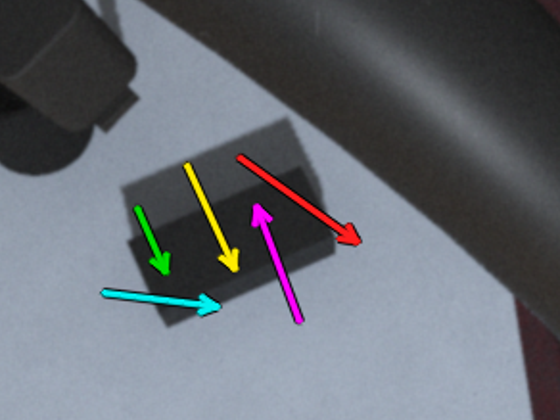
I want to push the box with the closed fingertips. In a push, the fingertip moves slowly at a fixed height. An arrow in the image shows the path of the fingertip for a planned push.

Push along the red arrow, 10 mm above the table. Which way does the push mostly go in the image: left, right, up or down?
right

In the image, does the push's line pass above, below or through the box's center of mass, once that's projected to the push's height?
Above it

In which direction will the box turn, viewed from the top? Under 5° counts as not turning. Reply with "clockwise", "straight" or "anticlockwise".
clockwise
